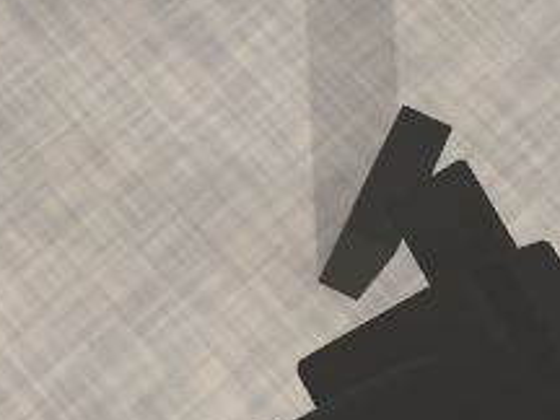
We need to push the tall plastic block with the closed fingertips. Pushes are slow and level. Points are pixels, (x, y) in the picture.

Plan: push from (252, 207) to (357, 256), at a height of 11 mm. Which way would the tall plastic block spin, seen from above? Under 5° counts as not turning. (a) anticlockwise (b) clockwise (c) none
a
